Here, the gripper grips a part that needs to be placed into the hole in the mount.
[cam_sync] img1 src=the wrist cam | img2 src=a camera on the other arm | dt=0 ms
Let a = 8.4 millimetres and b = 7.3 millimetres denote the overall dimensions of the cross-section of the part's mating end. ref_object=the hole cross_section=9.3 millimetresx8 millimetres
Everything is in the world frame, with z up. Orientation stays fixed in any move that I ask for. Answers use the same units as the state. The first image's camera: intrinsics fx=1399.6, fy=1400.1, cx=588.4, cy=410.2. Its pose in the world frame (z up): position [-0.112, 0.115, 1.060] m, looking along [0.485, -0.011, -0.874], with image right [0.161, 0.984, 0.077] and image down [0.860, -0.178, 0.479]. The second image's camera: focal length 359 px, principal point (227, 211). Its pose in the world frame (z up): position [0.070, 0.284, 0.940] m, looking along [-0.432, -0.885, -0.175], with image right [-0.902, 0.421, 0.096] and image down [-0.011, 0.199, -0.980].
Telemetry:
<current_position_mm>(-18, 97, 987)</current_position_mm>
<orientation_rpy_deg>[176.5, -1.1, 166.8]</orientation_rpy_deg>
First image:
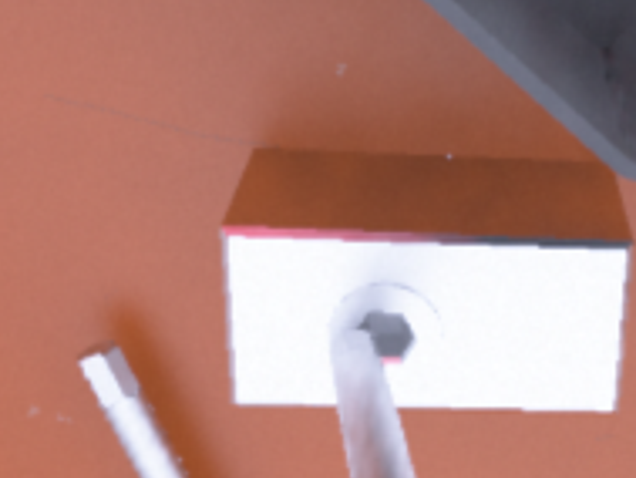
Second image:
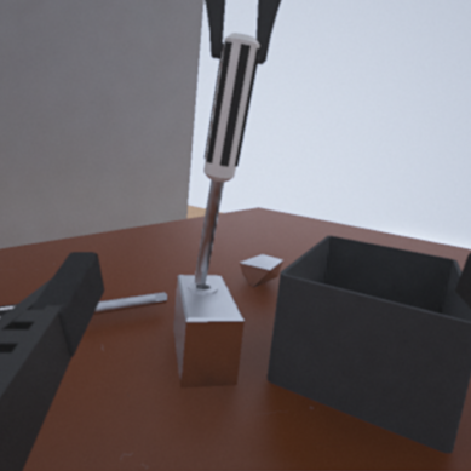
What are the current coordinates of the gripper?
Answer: (-18, 97, 987)
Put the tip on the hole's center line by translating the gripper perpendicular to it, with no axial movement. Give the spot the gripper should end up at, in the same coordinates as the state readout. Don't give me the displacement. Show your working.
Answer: Now at (-18, 97, 987)
Move by (0, 5, 0)
x: -18 + 0 = -18
y: 97 + 5 = 102
z: 987 + 0 = 987
=> (-18, 102, 987)
